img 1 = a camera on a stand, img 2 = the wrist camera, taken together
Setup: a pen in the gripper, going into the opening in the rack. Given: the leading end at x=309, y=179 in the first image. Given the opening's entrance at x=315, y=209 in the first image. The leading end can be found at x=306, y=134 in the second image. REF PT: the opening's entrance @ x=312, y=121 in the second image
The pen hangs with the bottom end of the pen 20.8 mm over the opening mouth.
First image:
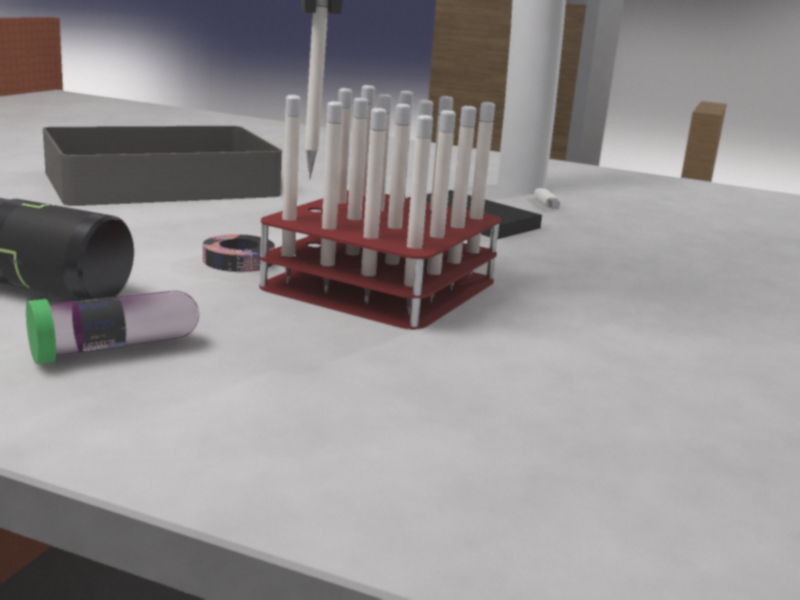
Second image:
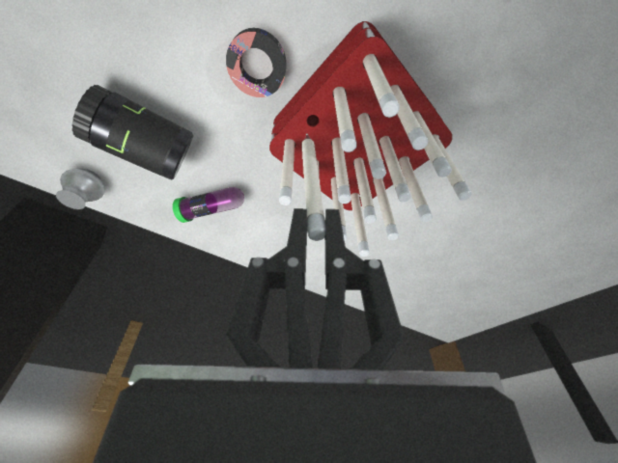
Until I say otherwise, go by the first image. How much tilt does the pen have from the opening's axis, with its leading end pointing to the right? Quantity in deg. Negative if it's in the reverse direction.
-1
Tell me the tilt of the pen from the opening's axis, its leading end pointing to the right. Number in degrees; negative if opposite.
-1
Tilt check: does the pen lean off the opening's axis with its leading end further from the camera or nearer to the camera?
nearer
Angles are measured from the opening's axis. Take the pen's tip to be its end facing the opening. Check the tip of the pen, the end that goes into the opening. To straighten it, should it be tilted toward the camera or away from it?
Away from it
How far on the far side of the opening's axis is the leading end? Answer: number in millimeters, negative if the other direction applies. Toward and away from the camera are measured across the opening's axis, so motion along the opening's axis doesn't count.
-1.6
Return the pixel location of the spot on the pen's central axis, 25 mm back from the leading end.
x=312, y=142
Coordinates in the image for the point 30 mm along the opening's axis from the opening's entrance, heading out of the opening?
x=317, y=166
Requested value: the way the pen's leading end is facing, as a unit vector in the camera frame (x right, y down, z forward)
[-0.09, 0.97, 0.23]
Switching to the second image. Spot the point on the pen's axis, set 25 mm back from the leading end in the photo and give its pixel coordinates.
x=308, y=147
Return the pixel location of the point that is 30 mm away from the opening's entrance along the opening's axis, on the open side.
x=313, y=139
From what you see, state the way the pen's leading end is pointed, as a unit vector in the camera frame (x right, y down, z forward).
[-0.05, -0.66, 0.75]
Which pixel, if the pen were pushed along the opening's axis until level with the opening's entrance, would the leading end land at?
x=307, y=121
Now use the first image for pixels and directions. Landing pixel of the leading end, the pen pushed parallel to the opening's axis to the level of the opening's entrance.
x=308, y=209
